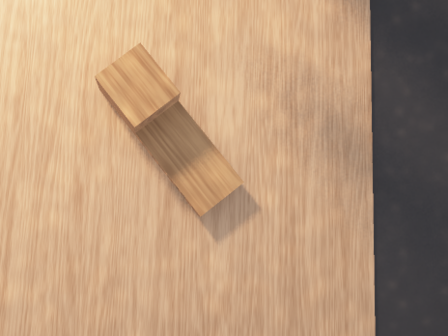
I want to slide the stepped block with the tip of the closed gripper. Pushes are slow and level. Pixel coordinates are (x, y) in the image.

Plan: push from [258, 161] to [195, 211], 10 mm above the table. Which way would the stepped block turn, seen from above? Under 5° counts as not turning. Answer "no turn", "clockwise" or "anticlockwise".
clockwise
